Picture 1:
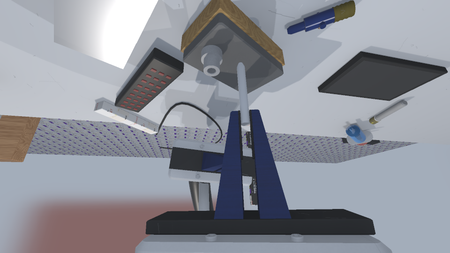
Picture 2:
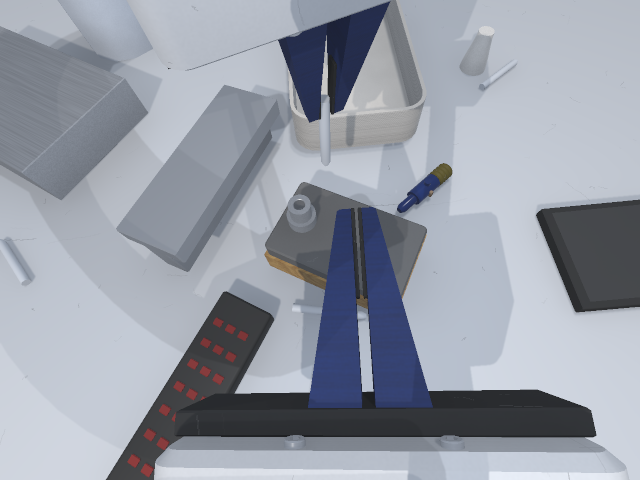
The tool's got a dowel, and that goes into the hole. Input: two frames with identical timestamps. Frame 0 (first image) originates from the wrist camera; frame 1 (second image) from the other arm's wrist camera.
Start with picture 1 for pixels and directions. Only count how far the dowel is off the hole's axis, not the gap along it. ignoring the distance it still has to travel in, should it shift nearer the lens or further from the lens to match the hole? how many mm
further from the lens, 15 mm
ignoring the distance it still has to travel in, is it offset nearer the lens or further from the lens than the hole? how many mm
nearer the lens, 15 mm
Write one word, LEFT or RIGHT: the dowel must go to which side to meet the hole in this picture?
LEFT
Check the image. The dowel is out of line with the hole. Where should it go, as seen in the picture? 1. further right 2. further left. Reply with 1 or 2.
2
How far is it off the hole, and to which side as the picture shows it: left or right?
20 mm to the right
